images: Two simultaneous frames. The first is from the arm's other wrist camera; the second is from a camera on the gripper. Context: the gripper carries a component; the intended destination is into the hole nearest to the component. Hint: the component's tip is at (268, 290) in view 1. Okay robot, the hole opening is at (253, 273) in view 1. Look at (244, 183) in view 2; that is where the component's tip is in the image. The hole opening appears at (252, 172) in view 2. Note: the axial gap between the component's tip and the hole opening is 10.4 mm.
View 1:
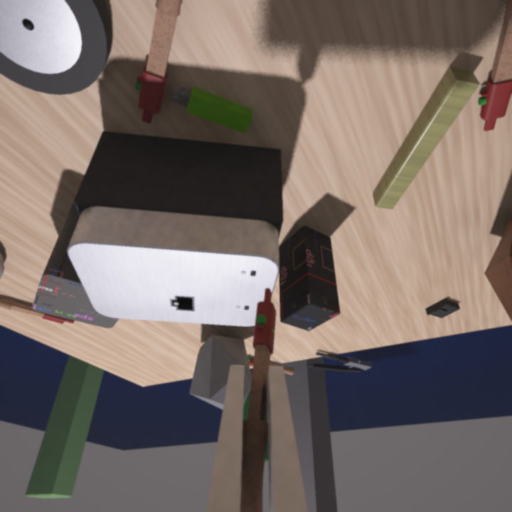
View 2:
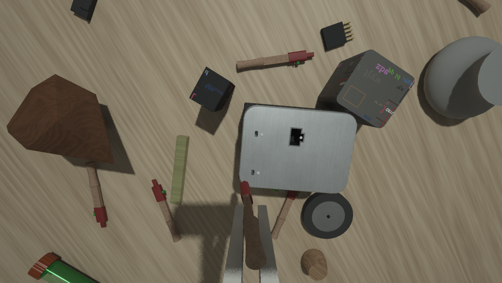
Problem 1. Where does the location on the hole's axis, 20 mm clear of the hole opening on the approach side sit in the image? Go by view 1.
(252, 319)
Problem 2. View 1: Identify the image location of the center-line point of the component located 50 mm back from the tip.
(255, 435)
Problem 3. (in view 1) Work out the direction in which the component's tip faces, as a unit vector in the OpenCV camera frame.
[0.10, -0.78, 0.62]
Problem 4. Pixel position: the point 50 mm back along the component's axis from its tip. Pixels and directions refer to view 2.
(251, 227)
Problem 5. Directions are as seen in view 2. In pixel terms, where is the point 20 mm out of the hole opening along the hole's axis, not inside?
(253, 182)
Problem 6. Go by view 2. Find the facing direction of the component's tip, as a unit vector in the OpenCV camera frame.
[-0.09, -0.22, 0.97]
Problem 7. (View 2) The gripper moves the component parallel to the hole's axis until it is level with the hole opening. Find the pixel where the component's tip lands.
(244, 177)
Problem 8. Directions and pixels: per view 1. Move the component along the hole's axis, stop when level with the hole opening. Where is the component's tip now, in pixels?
(268, 267)
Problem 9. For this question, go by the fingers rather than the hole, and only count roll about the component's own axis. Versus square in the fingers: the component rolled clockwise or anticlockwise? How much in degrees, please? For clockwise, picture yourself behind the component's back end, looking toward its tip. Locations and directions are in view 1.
Unclear from this view: somewhere between 1° clockwise and 41° anticlockwise. A closer look or another angle would help.
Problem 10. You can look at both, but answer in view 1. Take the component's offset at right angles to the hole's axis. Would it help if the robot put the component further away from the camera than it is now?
Yes
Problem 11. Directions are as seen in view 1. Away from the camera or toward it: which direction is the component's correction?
Away from the camera.
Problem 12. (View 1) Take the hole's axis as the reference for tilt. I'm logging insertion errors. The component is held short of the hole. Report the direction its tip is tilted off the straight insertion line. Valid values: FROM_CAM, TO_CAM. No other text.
FROM_CAM
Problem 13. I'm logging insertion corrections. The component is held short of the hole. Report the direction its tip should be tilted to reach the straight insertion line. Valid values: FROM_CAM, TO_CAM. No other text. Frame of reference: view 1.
TO_CAM
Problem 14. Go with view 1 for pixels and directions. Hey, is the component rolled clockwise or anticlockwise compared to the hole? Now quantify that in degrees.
Unclear from this view: probably between 15° clockwise and 27° anticlockwise. A closer look or another angle would help.
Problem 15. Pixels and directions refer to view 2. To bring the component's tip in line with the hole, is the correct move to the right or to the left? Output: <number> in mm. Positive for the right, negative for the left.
+5.7
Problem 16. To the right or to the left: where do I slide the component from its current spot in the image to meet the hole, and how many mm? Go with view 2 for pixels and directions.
To the right, 5.7 mm
